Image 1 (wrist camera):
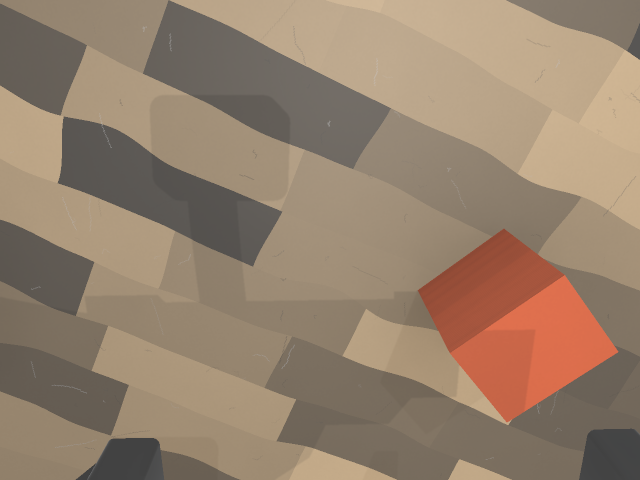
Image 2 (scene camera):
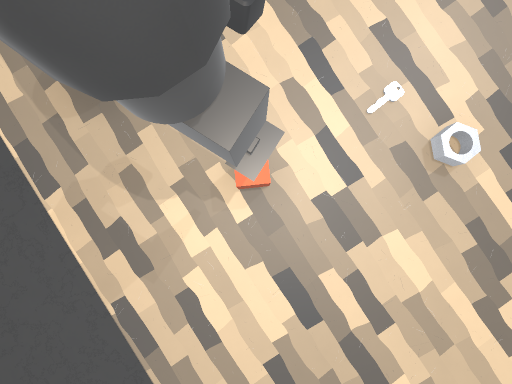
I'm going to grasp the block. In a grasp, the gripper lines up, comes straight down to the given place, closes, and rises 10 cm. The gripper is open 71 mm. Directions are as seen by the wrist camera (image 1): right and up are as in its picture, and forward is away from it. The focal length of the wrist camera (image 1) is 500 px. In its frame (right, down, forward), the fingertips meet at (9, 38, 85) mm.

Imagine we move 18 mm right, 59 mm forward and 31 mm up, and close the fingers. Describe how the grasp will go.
A finger hits the block on the way in.
